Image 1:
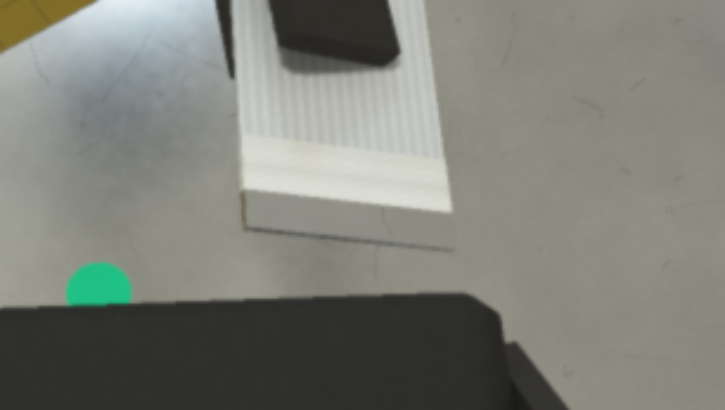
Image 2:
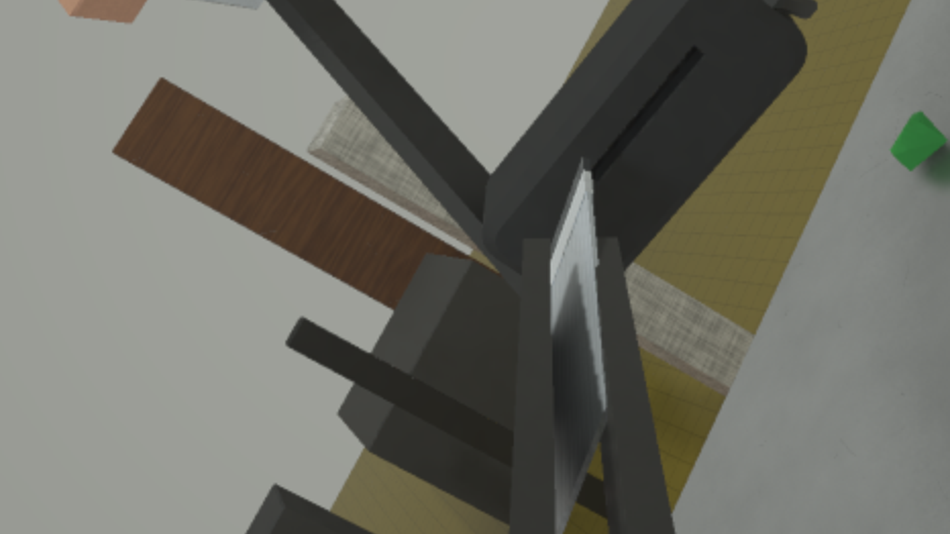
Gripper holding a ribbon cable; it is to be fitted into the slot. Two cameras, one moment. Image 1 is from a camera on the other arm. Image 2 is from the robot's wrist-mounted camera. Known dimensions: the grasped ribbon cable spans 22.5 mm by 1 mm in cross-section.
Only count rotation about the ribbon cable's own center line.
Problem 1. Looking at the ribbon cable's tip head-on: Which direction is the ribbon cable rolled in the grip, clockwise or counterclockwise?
counterclockwise
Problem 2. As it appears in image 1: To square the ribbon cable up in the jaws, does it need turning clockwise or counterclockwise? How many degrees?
18 degrees clockwise
